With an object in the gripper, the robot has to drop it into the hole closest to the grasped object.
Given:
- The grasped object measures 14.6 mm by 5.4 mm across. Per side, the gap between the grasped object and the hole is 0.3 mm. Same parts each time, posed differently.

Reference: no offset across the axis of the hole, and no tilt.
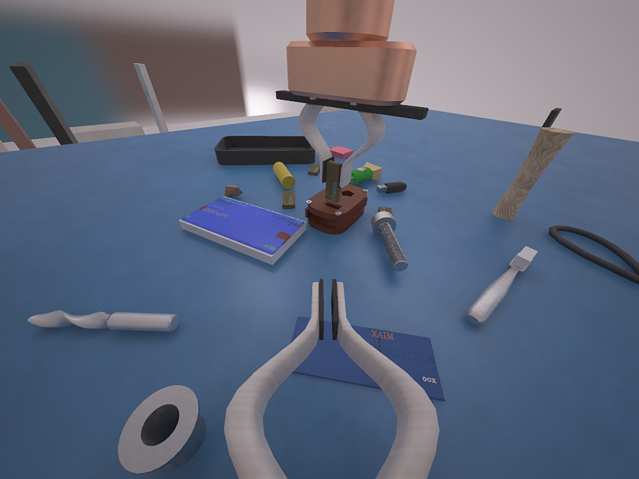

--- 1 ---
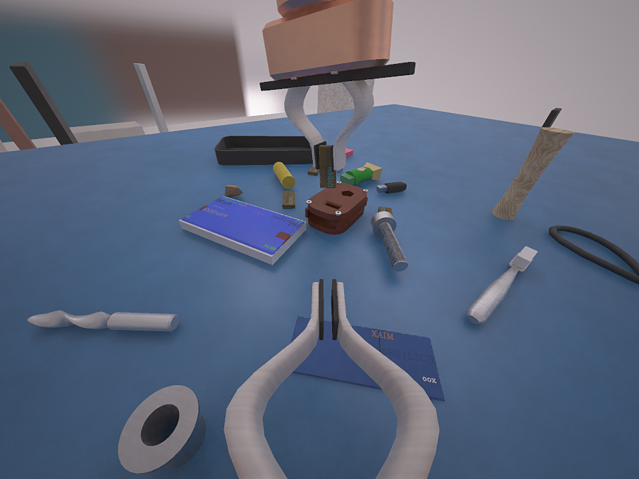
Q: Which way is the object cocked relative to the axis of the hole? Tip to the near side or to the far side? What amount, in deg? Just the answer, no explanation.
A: 1° to the near side
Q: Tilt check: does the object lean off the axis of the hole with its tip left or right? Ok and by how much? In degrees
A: 4° right
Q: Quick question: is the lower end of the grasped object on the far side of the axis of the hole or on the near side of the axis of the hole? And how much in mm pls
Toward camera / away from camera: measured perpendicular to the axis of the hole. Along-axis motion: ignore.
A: 2.7 mm to the near side
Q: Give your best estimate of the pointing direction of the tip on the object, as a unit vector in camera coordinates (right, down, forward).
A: [0.03, 0.79, 0.61]
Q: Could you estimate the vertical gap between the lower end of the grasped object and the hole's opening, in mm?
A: 19.8

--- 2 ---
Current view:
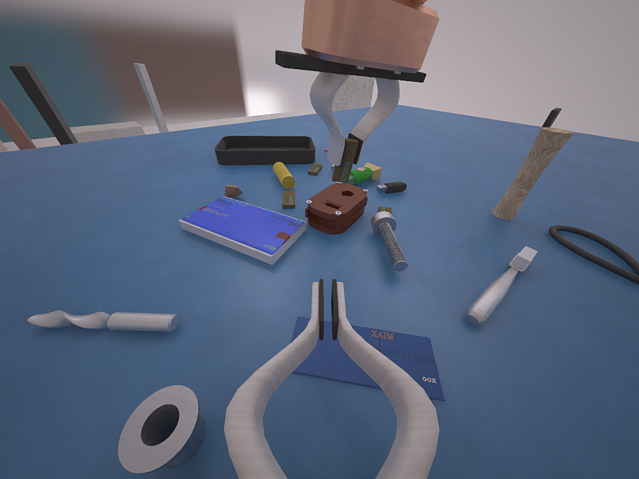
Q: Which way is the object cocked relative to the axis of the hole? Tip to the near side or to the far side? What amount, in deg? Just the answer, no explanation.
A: 4° to the far side
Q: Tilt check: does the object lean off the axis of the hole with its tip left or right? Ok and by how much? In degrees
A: 7° left
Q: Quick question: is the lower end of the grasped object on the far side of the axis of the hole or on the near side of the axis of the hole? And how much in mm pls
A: 2.5 mm to the near side
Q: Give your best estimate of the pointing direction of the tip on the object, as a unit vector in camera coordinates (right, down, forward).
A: [-0.16, 0.71, 0.68]
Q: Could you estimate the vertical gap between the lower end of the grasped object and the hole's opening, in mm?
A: 26.6

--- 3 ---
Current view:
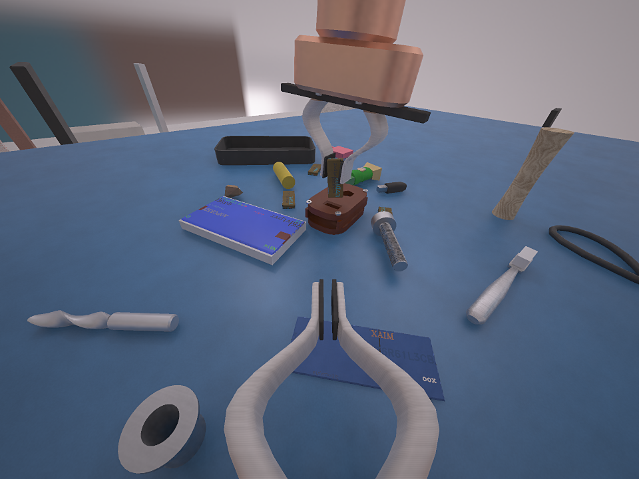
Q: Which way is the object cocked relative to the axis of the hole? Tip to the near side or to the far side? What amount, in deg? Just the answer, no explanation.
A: 2° to the near side
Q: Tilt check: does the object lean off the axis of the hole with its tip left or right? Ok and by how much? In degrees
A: 5° right
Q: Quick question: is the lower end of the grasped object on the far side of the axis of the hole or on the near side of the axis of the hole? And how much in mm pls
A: 4.6 mm to the far side
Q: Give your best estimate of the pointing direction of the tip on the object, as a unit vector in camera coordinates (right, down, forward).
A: [0.05, 0.81, 0.59]
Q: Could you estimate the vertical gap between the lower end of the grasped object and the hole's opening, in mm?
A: 6.8
